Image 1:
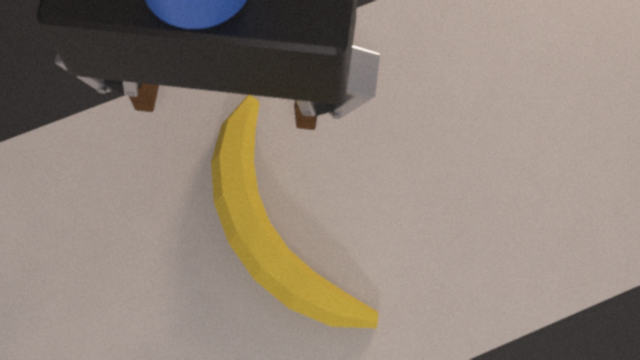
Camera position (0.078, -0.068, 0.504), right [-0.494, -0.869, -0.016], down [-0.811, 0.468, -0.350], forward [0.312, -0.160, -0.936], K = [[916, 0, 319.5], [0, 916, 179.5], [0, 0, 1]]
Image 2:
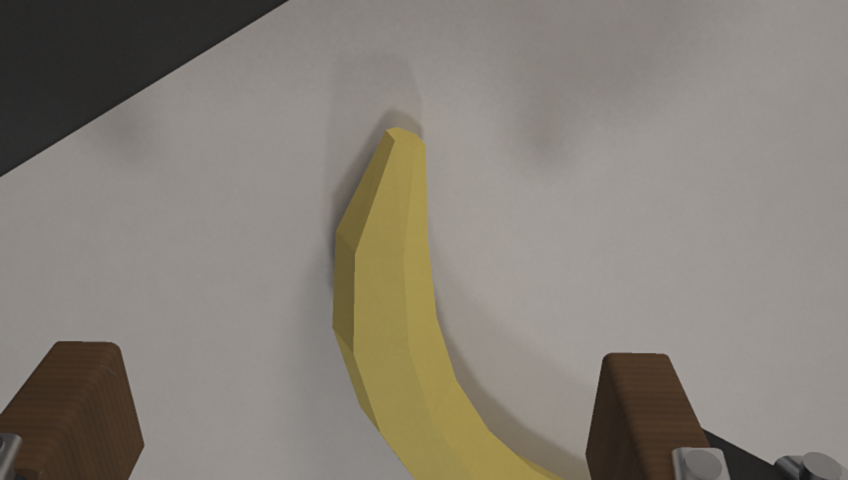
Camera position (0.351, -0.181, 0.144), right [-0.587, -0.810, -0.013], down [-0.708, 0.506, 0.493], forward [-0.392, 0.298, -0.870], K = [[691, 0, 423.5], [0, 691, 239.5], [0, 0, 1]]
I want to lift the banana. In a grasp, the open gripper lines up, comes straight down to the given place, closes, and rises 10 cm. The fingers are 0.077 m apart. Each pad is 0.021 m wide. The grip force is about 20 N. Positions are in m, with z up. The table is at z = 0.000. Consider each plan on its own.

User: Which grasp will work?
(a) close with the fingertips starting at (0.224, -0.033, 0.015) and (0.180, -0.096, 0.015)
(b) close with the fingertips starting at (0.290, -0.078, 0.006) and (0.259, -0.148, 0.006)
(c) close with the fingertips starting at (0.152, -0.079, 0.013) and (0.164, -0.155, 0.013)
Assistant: (b)

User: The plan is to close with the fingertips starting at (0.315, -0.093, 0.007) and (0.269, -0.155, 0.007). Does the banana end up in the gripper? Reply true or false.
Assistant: true

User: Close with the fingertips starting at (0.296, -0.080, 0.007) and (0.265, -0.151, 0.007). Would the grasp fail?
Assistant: No
